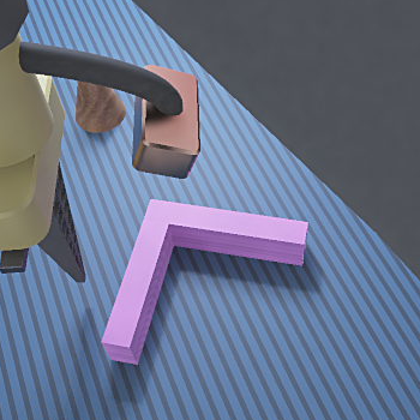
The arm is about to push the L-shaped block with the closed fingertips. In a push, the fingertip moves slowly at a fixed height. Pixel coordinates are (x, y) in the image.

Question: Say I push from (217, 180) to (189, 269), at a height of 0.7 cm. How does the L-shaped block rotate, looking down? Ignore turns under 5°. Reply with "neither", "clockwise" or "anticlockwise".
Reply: neither
